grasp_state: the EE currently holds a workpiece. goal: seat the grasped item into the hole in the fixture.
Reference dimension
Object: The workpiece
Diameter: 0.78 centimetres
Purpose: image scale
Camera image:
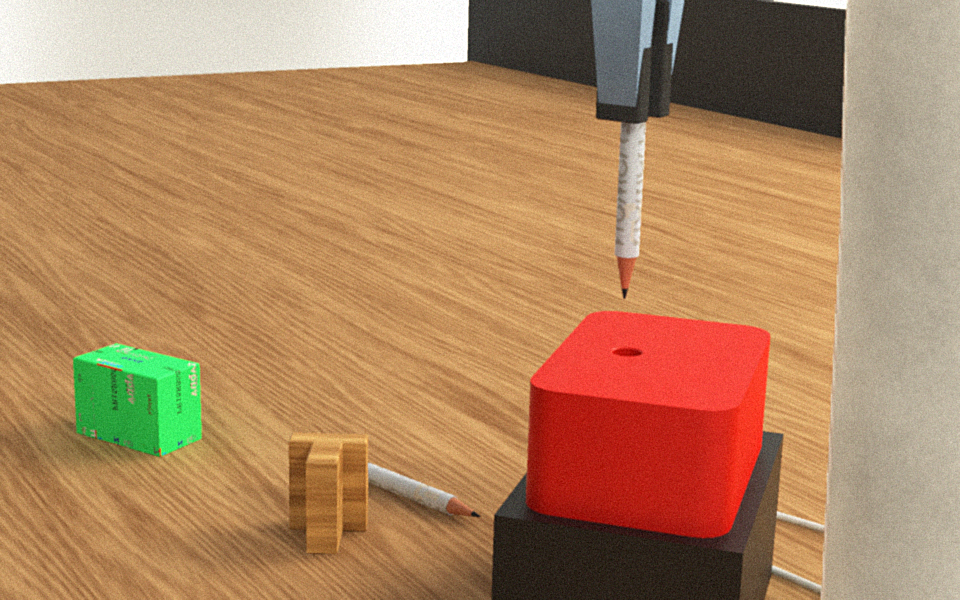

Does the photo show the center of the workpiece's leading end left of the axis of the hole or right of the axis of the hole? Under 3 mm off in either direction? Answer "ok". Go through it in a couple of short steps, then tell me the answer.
Leading end at (624, 298), hole at (626, 351)
Gap along the axis ≈ 17.7 mm
Pushed straight in, it lands at (621, 350)
Its miss has a component of 5.4 px left
Scale that way ≈ 3.05 px/mm
Offset = 5.4 / 3.05 = 1.8 mm
Answer: ok
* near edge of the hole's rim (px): (626, 356)
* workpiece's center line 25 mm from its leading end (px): (628, 224)
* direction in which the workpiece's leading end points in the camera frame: [-0.02, 0.96, 0.28]
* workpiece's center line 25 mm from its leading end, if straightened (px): (628, 223)
